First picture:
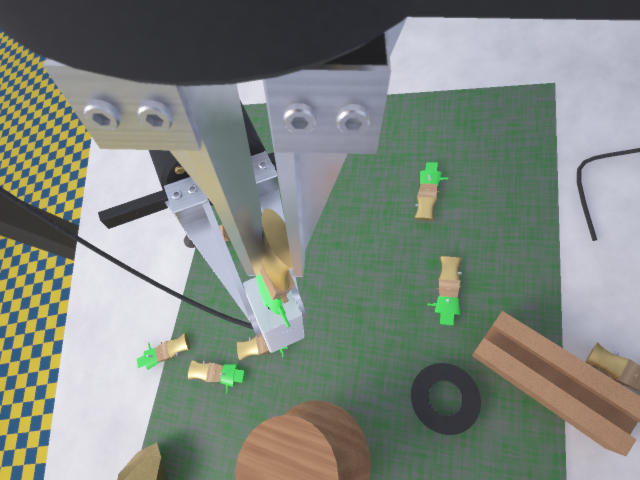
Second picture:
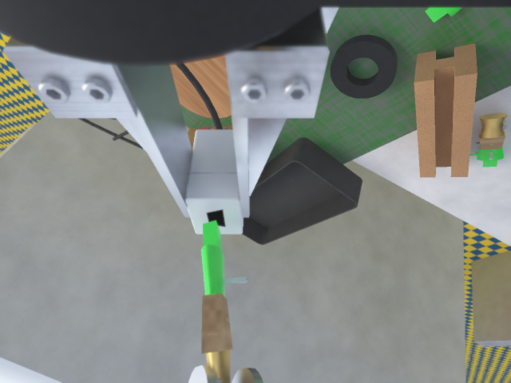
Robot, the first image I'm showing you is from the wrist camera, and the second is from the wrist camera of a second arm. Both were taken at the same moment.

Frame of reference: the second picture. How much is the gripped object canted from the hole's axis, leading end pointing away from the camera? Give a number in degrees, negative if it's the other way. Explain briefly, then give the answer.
If it were straight, the gripped object would be seen about 61° from end-on
It's seen about 70° from end-on
Its tail end leans 70 - 61 = 9° away from the camera, so its leading end points toward the camera
Final answer: -9

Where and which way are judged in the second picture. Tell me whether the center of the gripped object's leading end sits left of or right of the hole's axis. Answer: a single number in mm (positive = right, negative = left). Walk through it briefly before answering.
Leading end at (211,226), hole at (216,218)
Gap along the axis ≈ 3.3 mm
Pushed straight in, it lands at (212,218)
Its miss has a component of 4.0 px left
Scale that way ≈ 2.68 px/mm
Offset = 4.0 / 2.68 = 1.5 mm
Final answer: -1.5

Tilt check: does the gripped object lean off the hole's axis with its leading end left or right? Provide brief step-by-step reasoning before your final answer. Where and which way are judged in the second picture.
Leading end at (211,226)
30 mm back along its center line: (216,312)
If it were straight, that would be at (203,309)
The difference has a component of 12.8 px right
At about 3.12 px/mm, that's 12.8 / 3.12 = 4.1 mm
Its tail end leans asin(4.1 / 30) = 8° that way, so its leading end points left
Final answer: Left
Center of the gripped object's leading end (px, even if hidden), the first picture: (267,296)
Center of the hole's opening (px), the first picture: (271,298)
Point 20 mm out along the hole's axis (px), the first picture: (266,280)
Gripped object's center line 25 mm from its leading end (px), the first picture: (271,279)
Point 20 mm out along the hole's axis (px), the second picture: (211,269)
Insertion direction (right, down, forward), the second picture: [0.00, -0.82, 0.58]
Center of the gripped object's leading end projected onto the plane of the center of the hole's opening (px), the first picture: (268,299)
